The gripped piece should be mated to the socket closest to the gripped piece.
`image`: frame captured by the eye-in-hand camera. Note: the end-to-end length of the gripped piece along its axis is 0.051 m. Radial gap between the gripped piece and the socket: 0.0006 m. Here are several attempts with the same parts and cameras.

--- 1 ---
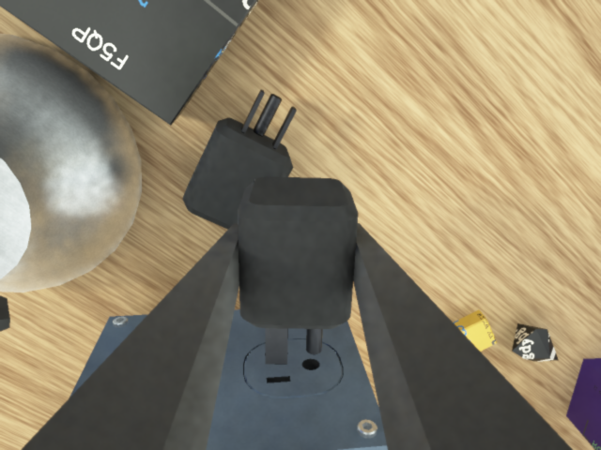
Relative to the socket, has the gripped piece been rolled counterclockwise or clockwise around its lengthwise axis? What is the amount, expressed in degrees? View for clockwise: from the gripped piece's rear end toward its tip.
6° clockwise
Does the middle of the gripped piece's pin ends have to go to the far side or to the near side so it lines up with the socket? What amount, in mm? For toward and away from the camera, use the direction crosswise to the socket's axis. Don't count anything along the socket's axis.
7 mm to the far side
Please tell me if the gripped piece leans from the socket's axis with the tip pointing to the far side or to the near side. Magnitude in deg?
0°
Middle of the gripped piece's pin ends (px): (294, 350)
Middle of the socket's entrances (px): (292, 365)
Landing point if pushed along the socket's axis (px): (294, 380)
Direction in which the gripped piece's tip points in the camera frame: [-0.02, 0.93, 0.36]

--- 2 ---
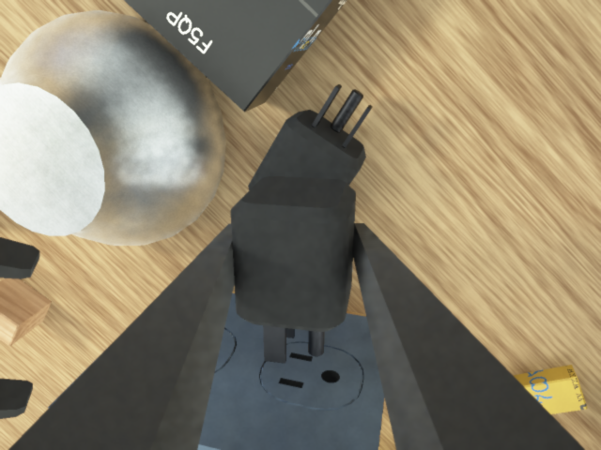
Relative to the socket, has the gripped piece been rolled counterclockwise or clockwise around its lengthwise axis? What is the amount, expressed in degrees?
3° counterclockwise
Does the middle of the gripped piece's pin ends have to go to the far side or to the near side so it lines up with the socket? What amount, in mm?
2 mm to the far side
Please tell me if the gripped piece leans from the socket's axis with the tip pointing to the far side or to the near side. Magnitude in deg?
2° to the near side
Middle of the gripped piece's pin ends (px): (296, 350)
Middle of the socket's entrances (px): (312, 372)
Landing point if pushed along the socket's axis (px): (295, 376)
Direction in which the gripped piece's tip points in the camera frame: [0.00, 0.93, 0.36]

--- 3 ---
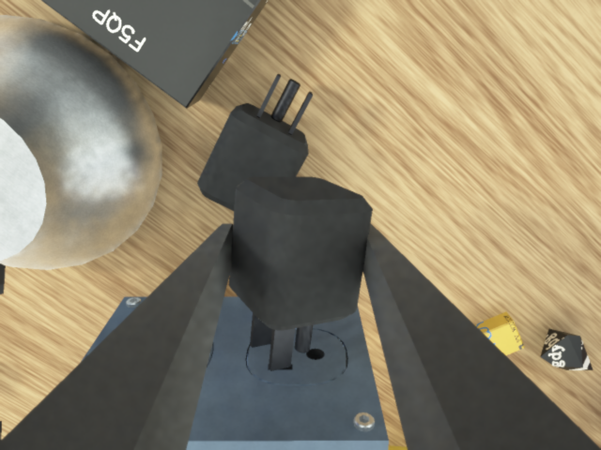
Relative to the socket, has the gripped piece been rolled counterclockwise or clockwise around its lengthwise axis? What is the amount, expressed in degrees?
29° counterclockwise
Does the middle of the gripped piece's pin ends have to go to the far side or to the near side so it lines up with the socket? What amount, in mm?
8 mm to the far side
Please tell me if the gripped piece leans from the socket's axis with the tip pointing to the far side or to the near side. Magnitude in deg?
4° to the near side
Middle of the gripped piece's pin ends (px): (284, 353)
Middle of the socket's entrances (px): (296, 354)
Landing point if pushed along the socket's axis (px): (285, 371)
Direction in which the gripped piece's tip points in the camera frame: [-0.11, 0.95, 0.29]

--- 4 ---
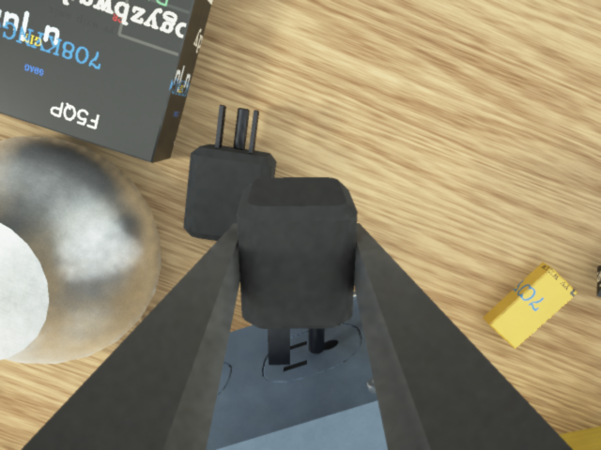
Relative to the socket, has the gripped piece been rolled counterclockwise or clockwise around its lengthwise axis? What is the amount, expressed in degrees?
1° counterclockwise
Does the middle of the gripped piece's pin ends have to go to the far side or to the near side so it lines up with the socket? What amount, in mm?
2 mm to the far side
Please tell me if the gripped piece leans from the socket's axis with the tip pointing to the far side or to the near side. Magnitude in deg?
13° to the far side
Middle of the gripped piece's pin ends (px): (296, 350)
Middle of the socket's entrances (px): (311, 350)
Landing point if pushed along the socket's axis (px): (299, 358)
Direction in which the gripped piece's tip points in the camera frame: [0.00, 0.93, 0.36]

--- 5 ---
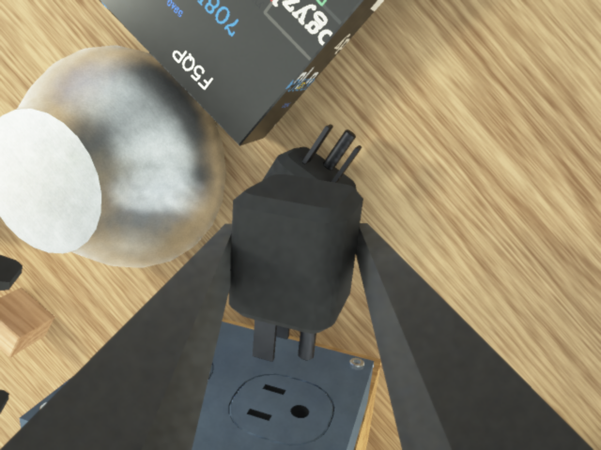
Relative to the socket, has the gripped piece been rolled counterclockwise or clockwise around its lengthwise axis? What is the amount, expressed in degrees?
0°
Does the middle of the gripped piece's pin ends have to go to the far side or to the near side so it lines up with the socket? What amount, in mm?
0 mm
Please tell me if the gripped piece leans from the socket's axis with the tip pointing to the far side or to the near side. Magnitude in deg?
0°
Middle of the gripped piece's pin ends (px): (287, 351)
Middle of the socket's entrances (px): (282, 406)
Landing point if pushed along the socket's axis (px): (282, 406)
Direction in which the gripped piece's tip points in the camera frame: [-0.09, 0.94, 0.33]

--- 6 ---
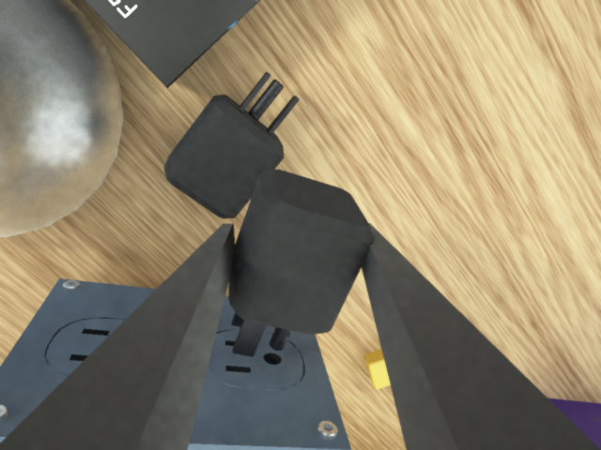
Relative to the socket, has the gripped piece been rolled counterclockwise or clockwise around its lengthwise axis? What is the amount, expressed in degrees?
1° counterclockwise
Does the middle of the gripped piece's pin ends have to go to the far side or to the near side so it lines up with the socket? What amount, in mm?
2 mm to the far side
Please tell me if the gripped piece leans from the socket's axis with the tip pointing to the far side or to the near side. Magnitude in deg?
3° to the far side
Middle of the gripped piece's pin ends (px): (257, 342)
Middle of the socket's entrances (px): (253, 357)
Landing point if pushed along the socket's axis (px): (254, 361)
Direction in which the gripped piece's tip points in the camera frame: [-0.35, 0.86, 0.37]

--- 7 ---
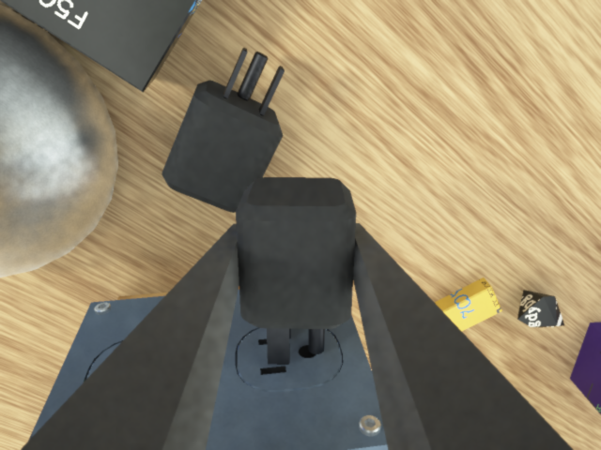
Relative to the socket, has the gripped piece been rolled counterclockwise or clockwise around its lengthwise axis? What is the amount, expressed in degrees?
8° clockwise
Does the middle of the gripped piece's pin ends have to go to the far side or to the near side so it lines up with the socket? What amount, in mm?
0 mm
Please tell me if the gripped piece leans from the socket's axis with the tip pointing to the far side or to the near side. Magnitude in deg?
6° to the near side
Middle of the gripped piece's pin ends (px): (296, 350)
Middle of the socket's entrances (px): (288, 353)
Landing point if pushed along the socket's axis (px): (296, 352)
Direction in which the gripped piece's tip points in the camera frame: [0.00, 0.93, 0.36]

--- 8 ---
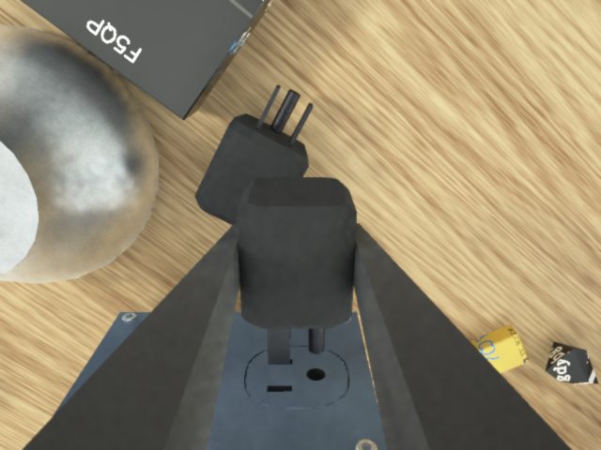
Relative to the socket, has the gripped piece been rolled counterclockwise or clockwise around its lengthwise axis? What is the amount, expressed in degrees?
0°
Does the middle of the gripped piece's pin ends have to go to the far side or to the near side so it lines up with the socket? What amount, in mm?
0 mm
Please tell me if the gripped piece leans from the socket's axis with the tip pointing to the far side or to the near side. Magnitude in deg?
0°
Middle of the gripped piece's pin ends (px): (296, 350)
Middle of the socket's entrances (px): (296, 374)
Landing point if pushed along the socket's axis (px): (296, 374)
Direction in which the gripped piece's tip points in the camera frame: [0.00, 0.93, 0.36]
